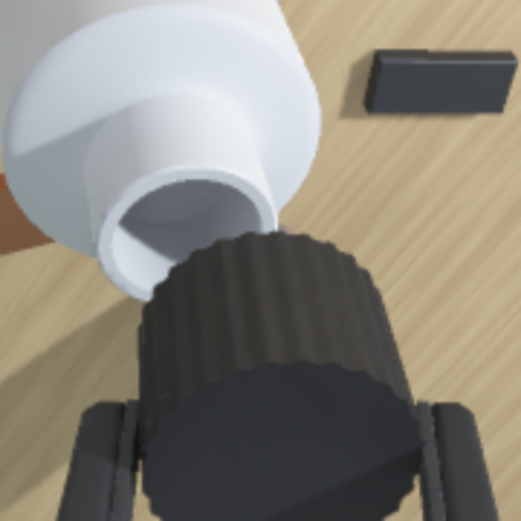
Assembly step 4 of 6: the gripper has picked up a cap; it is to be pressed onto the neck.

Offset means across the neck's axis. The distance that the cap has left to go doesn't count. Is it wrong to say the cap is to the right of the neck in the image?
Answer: No
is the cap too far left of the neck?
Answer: no
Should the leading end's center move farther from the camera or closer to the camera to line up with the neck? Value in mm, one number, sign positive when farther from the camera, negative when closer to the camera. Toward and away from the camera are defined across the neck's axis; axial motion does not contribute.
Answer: -4
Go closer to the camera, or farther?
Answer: Closer.
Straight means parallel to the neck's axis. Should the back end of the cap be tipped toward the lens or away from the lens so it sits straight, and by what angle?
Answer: Away from the lens, 6.2°
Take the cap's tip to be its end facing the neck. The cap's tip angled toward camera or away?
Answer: away
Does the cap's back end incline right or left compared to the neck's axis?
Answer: left
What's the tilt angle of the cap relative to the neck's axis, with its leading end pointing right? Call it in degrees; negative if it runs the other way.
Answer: +5.0
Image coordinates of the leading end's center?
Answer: [262, 331]
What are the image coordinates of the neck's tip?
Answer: [188, 239]
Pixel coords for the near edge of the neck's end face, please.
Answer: [169, 172]
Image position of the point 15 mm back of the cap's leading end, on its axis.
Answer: [274, 404]
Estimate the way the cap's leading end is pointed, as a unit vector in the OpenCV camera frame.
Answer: [-0.12, -0.51, 0.85]
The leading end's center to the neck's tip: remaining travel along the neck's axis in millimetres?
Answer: 19 mm
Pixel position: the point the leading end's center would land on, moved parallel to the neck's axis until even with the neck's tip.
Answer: [237, 245]
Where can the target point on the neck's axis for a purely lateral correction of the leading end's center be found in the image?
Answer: [209, 326]
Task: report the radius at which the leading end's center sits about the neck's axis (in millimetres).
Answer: 8
